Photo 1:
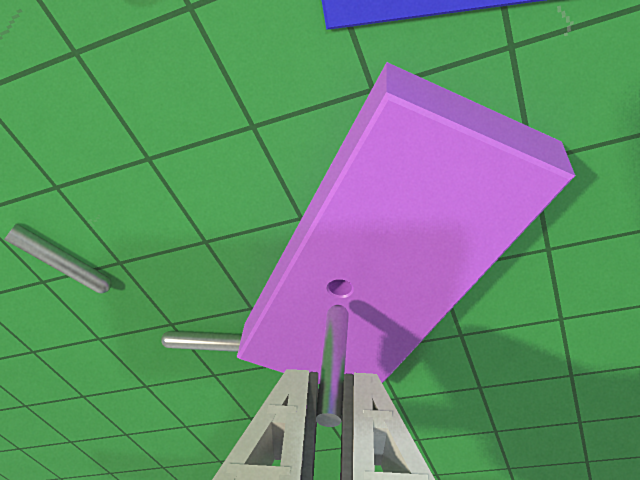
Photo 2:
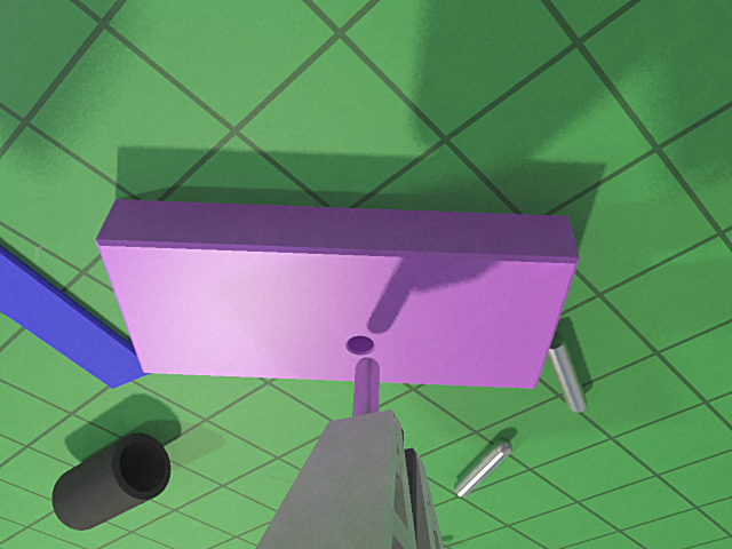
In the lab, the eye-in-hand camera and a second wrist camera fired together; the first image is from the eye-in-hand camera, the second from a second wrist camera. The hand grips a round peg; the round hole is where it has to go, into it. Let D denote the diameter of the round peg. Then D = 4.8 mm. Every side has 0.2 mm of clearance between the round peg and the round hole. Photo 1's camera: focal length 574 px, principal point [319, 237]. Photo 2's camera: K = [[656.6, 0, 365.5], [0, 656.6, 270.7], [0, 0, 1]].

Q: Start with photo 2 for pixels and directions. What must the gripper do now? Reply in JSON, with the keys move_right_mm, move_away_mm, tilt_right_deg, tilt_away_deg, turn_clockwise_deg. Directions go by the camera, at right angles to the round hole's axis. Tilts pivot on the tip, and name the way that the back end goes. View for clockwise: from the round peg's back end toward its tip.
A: {"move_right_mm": -1.6, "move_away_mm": 0.6, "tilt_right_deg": 0, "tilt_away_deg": 0, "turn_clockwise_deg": 0}
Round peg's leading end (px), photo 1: [338, 307]
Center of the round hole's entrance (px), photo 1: [340, 288]
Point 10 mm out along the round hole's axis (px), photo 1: [337, 323]
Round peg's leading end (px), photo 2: [367, 360]
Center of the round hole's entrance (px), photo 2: [360, 345]
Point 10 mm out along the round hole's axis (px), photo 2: [358, 386]
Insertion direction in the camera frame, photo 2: [0.04, -0.70, 0.72]
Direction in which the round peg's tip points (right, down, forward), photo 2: [0.04, -0.70, 0.72]
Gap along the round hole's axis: 4 mm
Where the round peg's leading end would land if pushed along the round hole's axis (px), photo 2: [368, 344]
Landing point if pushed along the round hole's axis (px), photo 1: [339, 293]

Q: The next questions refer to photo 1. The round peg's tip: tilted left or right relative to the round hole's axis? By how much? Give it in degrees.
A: 0 deg
